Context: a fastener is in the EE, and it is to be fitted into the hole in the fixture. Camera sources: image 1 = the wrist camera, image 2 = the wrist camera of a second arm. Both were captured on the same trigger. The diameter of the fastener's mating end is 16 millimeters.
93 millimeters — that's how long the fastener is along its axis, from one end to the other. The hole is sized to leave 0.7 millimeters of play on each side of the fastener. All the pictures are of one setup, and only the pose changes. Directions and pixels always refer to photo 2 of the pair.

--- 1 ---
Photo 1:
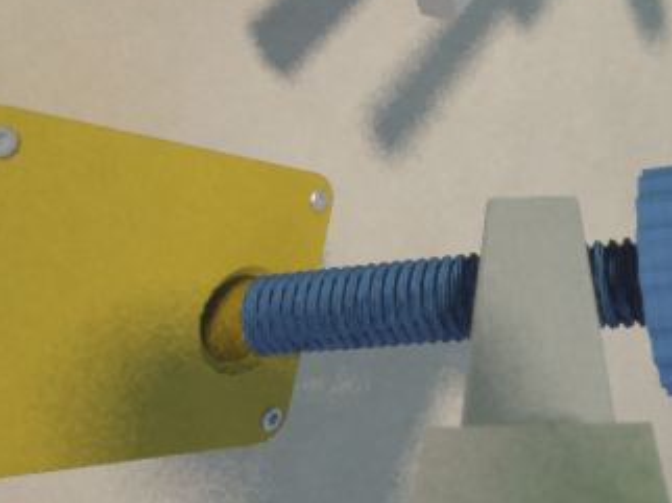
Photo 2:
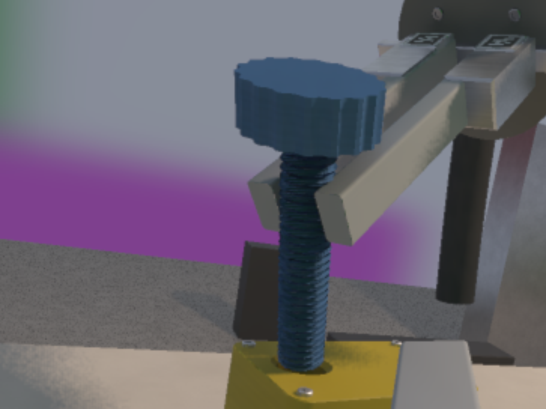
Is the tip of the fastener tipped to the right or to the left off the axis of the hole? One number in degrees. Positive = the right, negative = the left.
5

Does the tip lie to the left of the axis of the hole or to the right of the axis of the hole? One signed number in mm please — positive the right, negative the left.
-0.8

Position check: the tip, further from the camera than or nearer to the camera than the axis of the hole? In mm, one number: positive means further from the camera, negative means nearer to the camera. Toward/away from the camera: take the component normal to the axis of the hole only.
-2.3

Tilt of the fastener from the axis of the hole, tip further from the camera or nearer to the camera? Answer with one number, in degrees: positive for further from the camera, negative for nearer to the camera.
21
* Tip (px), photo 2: [300, 357]

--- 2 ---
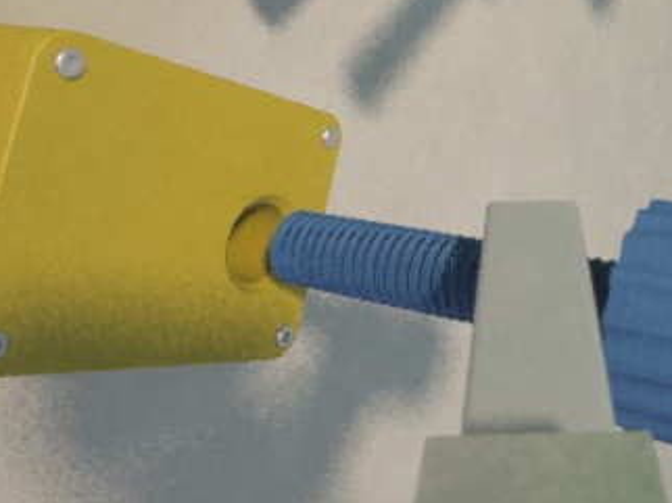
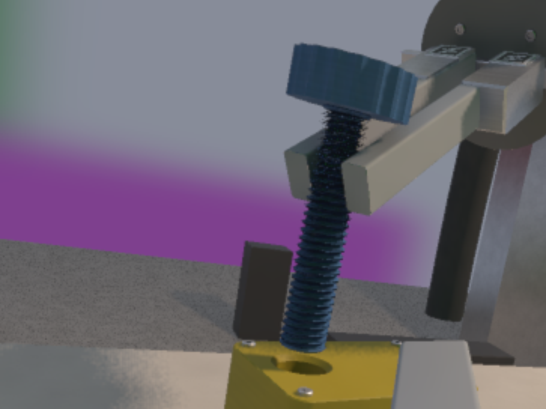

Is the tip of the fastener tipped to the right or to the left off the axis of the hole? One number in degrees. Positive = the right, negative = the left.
-1

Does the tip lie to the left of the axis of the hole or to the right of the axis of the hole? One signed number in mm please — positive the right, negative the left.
-1.0

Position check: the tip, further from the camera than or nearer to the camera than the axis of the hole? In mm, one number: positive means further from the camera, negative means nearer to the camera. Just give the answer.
-1.6

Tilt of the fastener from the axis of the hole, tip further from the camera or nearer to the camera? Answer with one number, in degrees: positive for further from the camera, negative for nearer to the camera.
2
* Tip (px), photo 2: [302, 345]

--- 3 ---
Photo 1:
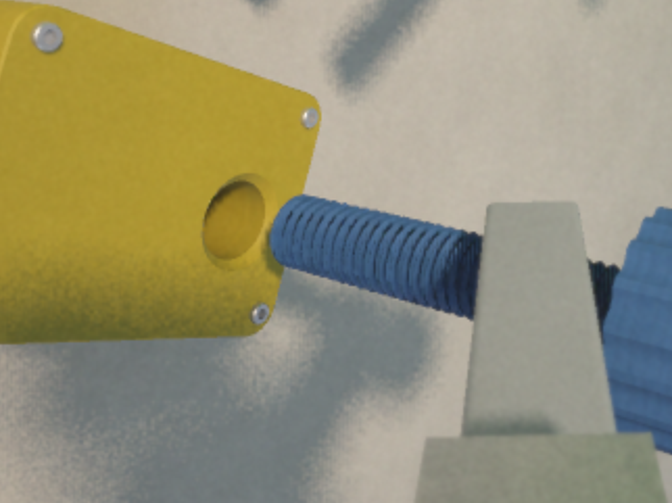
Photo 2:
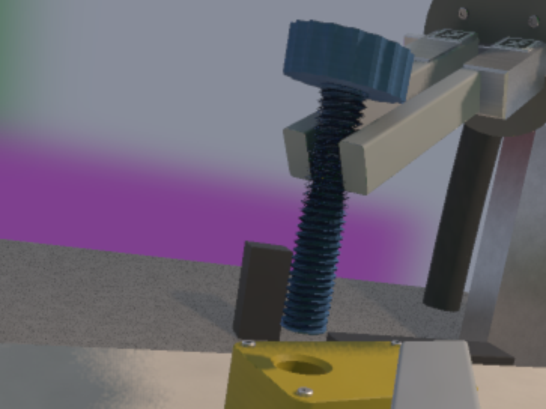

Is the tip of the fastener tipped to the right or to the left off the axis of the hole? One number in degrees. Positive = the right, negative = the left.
0

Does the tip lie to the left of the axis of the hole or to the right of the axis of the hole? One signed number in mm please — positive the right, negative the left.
-1.5

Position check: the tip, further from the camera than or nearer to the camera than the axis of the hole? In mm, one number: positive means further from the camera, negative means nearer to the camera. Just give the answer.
-2.0

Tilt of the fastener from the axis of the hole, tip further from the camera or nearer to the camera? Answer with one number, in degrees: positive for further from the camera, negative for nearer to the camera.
0
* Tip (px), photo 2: [303, 328]

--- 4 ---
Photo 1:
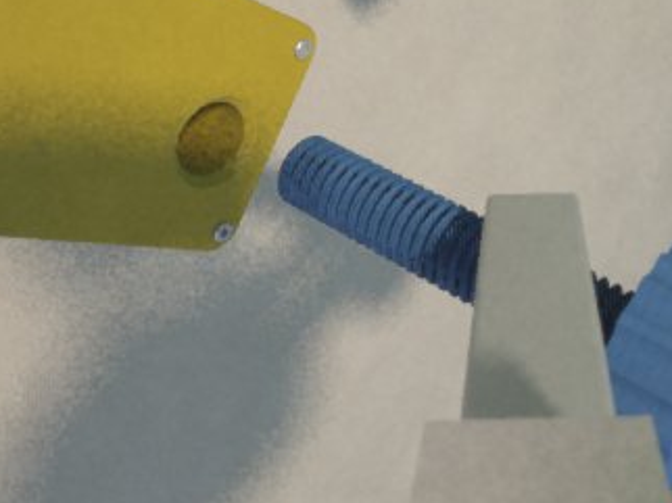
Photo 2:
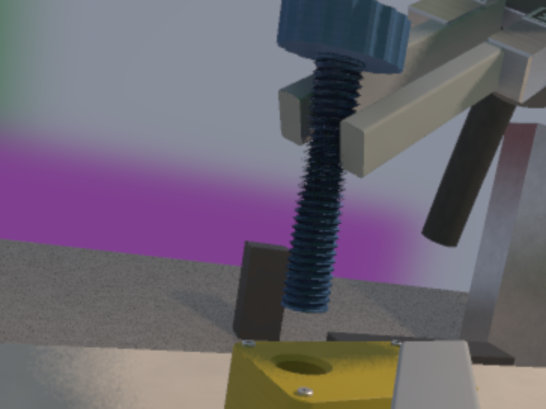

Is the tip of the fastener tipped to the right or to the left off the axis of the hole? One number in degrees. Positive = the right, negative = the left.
1

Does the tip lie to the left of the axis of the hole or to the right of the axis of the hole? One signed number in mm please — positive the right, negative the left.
-2.2

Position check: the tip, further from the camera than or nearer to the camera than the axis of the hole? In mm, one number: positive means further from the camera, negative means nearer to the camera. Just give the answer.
-4.6

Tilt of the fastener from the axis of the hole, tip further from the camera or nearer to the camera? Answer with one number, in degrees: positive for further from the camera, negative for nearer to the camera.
1
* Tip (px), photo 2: [304, 307]
